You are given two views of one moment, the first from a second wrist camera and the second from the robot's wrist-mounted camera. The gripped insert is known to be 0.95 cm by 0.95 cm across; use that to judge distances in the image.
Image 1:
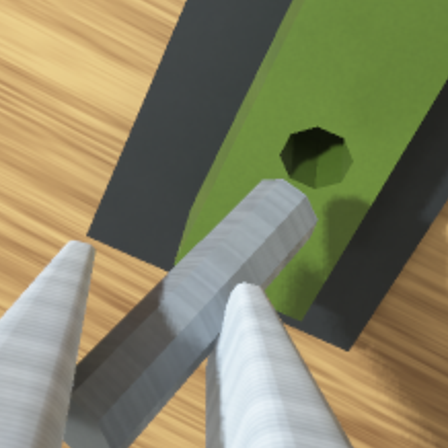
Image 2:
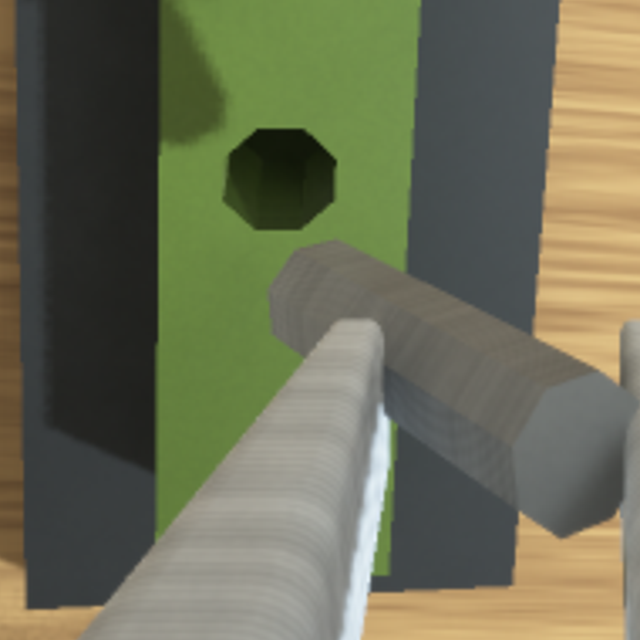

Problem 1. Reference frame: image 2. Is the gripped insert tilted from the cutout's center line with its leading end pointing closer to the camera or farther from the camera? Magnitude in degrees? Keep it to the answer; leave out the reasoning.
Farther, 17.2°

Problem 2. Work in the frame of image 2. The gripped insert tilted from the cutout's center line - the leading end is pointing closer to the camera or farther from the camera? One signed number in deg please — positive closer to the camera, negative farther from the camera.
-17.2

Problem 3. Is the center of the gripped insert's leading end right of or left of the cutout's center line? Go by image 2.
Right

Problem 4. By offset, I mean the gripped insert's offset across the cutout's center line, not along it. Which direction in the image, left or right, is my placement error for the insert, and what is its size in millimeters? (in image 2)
Right, 4.5 mm

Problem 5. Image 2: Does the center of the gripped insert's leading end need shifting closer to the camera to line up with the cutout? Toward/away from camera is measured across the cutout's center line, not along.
Yes

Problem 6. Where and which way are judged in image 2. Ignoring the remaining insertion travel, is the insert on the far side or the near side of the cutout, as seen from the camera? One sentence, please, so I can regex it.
It is on the far side.
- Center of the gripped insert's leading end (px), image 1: [286, 208]
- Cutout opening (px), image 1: [316, 158]
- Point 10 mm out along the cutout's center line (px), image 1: [312, 194]
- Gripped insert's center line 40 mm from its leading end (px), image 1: [89, 419]
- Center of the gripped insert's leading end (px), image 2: [321, 297]
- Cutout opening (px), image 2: [279, 179]
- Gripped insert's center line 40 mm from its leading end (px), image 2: [566, 445]
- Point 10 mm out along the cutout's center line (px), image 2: [274, 229]
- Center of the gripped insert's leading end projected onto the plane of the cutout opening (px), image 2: [324, 196]
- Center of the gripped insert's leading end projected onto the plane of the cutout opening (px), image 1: [295, 138]

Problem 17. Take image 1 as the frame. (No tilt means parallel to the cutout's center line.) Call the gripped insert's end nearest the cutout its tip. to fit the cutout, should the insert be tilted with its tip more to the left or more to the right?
left

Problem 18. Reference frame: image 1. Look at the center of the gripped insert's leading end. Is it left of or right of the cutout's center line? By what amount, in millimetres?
Left, 3.6 mm

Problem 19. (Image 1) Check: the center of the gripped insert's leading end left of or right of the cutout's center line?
Left

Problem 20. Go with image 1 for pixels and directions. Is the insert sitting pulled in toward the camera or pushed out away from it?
Pulled in toward the camera, 3.2 mm.

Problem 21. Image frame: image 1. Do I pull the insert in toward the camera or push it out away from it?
Push it out away from the camera, 3.2 mm.
